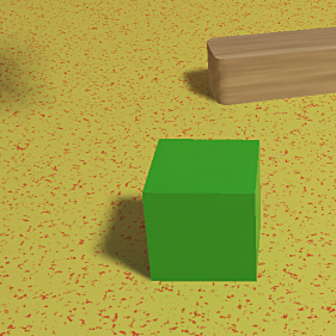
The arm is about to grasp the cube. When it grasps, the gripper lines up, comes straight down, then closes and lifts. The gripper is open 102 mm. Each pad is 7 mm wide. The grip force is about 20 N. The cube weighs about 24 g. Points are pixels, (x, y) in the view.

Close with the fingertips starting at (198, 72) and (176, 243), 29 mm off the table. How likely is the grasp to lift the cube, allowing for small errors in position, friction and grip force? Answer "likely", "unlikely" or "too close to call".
too close to call
